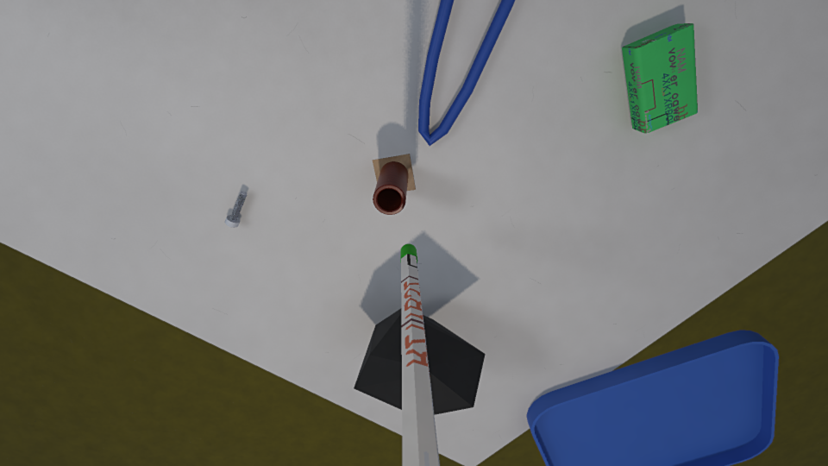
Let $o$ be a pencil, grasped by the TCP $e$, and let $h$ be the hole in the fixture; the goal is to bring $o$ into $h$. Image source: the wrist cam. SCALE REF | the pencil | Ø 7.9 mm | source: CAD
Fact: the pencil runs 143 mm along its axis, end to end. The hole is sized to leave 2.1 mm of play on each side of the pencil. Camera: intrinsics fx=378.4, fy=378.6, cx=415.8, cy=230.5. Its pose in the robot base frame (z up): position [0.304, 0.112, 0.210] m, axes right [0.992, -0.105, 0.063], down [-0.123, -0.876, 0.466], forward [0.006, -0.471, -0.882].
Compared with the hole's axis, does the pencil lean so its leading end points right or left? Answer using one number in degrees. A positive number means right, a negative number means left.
-2

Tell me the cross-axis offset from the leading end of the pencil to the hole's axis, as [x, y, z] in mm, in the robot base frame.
[-7.4, 22.2, -0.5]

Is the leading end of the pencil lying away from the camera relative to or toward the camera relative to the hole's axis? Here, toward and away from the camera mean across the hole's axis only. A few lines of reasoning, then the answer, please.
Leading end at (408, 250), hole at (389, 200)
Gap along the axis ≈ 12.7 mm
Pushed straight in, it lands at (409, 237)
Its miss has a component of 34.7 px away from the camera
Scale that way ≈ 1.75 px/mm
Offset = 34.7 / 1.75 = 19.8 mm
Answer: away

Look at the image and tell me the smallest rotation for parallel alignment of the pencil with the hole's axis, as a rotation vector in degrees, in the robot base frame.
[11, -4, 1]

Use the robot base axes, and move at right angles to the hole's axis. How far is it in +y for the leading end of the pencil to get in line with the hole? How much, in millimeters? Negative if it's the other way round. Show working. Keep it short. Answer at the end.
Move right ≈ -12.5 mm, along [0.97, -0.23, 0.08]
Move away from the camera ≈ -19.8 mm, along [-0.23, -0.97, -0.02]
y: -12.5 × -0.23 + -19.8 × -0.97 = 22.1 mm
Answer: 22.1

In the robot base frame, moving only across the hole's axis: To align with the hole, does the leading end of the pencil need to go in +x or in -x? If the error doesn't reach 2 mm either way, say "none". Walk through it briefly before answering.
Move right ≈ -12.5 mm, along [0.97, -0.23, 0.08]
Move away from the camera ≈ -19.8 mm, along [-0.23, -0.97, -0.02]
x: -12.5 × 0.97 + -19.8 × -0.23 = -7.6 mm
Answer: -x

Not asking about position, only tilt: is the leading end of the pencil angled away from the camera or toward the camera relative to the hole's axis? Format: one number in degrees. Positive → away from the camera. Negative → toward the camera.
11

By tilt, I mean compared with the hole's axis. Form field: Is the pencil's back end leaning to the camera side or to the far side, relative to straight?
The back end leans 11° to the camera side.
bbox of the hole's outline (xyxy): [377, 188, 401, 211]
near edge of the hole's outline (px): (390, 188)
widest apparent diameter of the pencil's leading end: 12 px
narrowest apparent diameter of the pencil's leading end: 11 px
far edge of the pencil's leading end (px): (407, 256)
